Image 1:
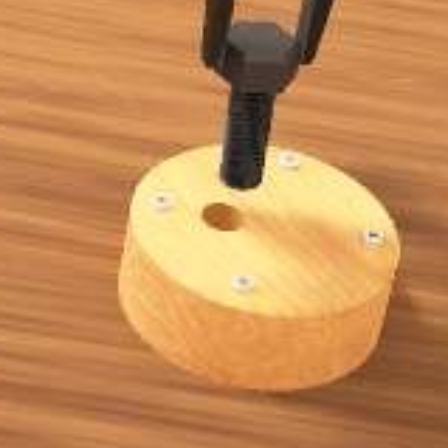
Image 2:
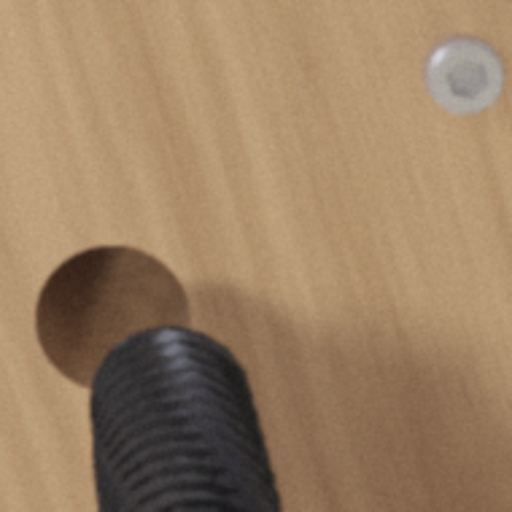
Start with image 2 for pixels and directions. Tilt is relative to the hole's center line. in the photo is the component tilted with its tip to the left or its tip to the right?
right
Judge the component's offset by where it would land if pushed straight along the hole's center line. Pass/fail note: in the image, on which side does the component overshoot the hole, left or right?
Right
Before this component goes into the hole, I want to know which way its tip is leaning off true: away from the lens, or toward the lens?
Away from the lens
